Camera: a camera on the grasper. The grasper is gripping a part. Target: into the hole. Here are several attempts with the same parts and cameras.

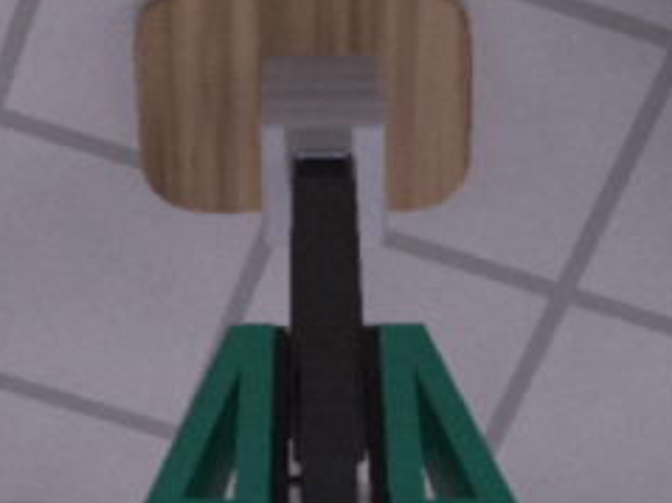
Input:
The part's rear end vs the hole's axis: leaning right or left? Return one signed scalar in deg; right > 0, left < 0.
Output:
0
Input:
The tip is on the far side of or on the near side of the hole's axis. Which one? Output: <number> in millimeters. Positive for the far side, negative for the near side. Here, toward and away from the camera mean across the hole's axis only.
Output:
0.0
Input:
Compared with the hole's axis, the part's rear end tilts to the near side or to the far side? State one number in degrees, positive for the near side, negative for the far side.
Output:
0
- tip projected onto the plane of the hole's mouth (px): (323, 186)

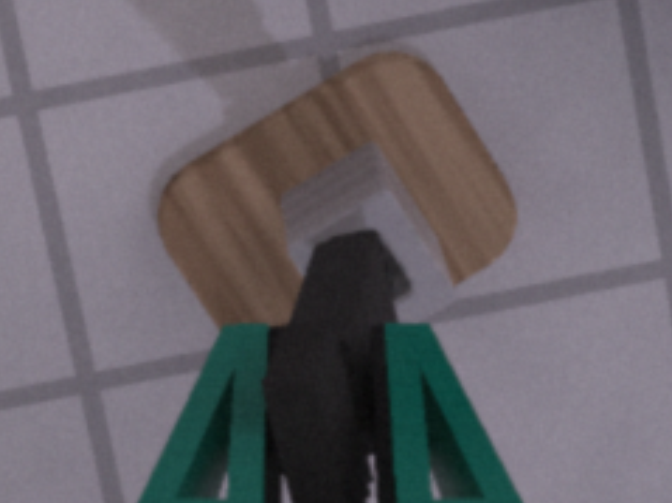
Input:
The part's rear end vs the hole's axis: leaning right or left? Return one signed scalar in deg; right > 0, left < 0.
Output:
-9
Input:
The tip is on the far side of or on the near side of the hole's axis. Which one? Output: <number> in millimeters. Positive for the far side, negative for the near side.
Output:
-3.3
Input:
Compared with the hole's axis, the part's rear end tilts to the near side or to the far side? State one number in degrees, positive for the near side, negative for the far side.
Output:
8
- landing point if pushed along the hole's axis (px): (357, 248)
